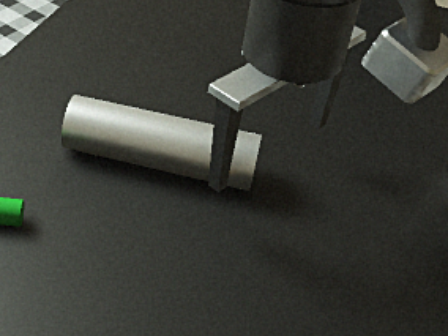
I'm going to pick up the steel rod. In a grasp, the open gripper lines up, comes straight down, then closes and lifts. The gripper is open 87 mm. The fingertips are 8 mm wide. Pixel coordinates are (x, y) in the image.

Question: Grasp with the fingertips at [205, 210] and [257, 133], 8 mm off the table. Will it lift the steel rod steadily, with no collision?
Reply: No
